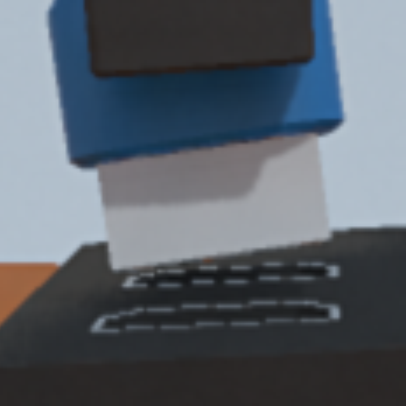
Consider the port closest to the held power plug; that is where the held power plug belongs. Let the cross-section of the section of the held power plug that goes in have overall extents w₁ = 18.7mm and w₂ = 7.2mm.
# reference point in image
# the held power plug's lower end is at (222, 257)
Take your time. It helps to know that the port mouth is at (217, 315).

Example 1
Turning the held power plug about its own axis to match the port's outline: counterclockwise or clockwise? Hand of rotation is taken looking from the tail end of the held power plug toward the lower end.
clockwise
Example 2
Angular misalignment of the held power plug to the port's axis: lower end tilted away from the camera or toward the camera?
toward
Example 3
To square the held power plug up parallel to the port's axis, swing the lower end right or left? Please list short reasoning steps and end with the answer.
Lower end at (222, 257)
10 mm back along its center line: (206, 141)
If it were straight, that would be at (215, 140)
The difference has a component of 9.1 px left
At about 11.7 px/mm, that's 9.1 / 11.7 = 0.8 mm
Its tail end leans asin(0.8 / 10) = 5° that way, so its lower end points right
So: left
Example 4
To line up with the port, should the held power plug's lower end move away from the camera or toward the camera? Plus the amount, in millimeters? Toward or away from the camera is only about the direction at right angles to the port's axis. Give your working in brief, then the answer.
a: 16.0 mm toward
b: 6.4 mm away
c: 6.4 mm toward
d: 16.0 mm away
Lower end at (222, 257), port at (217, 315)
Gap along the axis ≈ 3.8 mm
Pushed straight in, it lands at (225, 301)
Its miss has a component of 13.6 px away from the camera
Scale that way ≈ 2.14 px/mm
Offset = 13.6 / 2.14 = 6.4 mm
So: c
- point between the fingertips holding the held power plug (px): (205, 64)
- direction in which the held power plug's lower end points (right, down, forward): [0.14, 0.98, 0.12]
